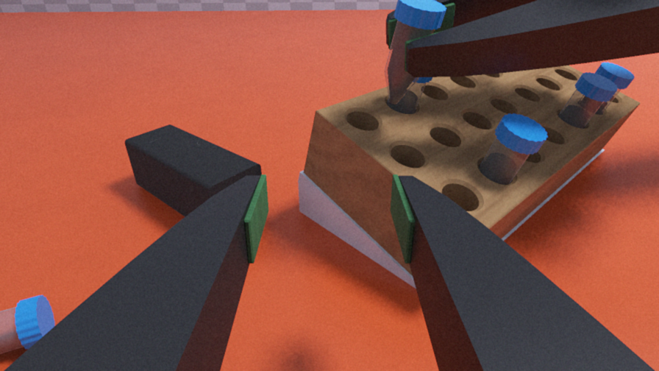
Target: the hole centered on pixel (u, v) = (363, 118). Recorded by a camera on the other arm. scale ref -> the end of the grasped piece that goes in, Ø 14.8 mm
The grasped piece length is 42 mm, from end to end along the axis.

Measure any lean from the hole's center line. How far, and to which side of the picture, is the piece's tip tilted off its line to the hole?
2° to the right
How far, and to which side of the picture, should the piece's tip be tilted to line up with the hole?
2° to the left
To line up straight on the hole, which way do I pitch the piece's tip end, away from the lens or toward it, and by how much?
Away from the lens, 3°
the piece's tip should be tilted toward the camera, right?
no
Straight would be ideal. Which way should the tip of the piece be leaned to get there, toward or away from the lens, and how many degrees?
Away from the lens, 3°
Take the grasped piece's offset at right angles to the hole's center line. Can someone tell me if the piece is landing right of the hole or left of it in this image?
It's landing right of it.
